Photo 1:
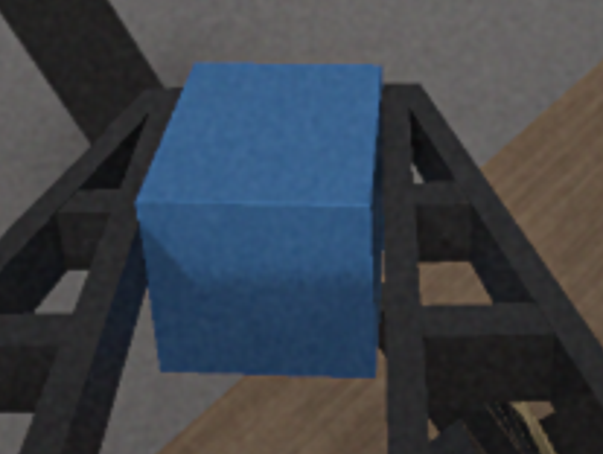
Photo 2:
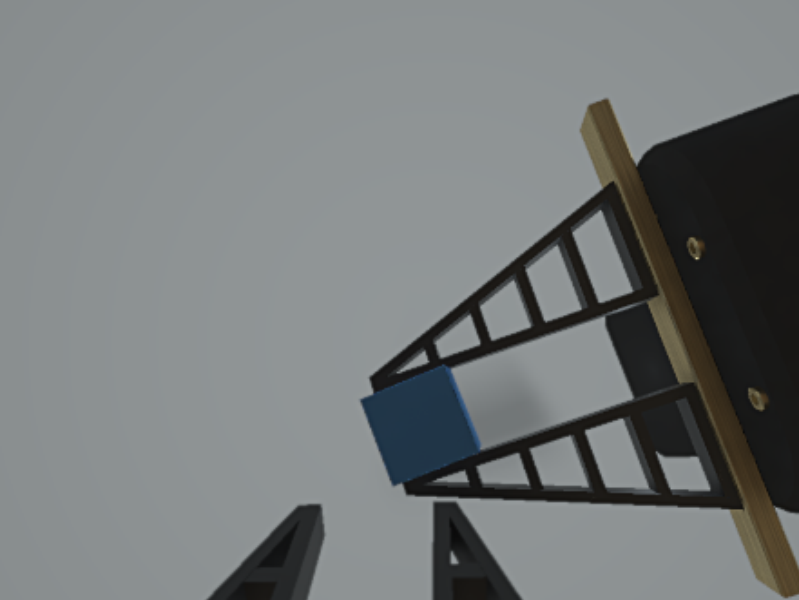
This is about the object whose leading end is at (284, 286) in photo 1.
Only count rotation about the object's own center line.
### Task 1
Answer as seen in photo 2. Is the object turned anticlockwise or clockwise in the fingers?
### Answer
anticlockwise

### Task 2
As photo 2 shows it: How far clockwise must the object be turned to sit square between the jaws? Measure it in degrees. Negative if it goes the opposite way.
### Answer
3

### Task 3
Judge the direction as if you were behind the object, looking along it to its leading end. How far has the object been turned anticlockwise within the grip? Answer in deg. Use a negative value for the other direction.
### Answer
-3
